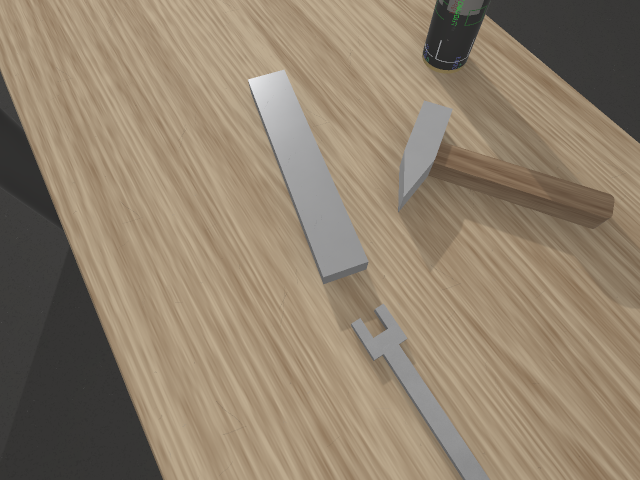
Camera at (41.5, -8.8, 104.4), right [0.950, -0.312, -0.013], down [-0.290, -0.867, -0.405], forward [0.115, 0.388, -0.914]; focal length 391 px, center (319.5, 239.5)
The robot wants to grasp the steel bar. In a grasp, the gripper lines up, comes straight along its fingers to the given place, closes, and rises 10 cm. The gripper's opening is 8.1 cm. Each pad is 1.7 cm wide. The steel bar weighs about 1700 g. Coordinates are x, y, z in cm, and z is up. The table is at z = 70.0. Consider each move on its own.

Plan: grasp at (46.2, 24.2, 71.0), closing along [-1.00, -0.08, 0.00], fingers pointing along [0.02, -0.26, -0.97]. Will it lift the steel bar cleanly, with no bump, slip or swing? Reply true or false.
false

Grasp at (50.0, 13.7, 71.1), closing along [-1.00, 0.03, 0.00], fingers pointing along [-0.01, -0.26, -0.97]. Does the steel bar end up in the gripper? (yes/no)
no
